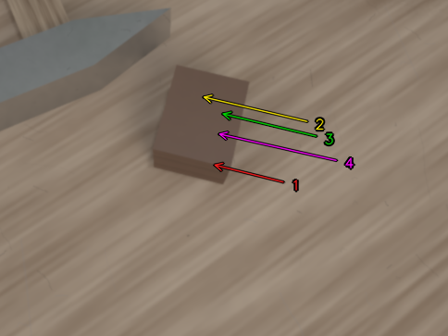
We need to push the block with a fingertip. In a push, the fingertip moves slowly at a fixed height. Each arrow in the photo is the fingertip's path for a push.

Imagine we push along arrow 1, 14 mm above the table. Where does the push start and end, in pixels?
From (283, 182) to (214, 165)

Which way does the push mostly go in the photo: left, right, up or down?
left

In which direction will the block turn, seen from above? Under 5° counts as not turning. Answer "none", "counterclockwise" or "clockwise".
clockwise
